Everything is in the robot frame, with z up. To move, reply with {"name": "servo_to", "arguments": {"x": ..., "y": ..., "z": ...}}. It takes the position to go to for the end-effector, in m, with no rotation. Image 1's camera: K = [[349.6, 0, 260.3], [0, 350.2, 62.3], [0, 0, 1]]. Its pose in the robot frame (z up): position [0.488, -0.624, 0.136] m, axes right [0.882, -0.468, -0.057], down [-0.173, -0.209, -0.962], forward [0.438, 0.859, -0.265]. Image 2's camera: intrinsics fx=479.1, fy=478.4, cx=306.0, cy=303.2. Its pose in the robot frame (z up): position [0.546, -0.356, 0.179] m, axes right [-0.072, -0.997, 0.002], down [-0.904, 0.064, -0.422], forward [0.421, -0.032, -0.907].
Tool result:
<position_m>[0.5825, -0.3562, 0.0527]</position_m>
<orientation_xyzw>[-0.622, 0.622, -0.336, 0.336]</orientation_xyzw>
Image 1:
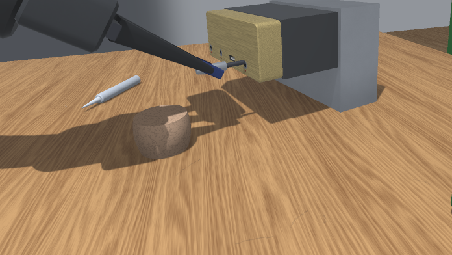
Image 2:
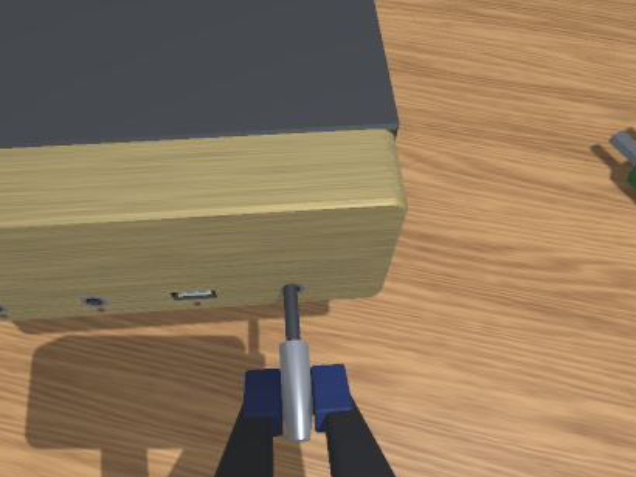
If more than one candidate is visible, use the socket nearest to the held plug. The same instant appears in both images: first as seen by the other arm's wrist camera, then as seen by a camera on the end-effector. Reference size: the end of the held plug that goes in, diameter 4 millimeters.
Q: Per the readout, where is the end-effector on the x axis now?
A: 0.5825 m

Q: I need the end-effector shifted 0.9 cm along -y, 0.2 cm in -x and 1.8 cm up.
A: {"name": "servo_to", "arguments": {"x": 0.5805, "y": -0.3652, "z": 0.0707}}

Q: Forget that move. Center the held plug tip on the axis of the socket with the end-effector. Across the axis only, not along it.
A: {"name": "servo_to", "arguments": {"x": 0.5825, "y": -0.3569, "z": 0.0504}}
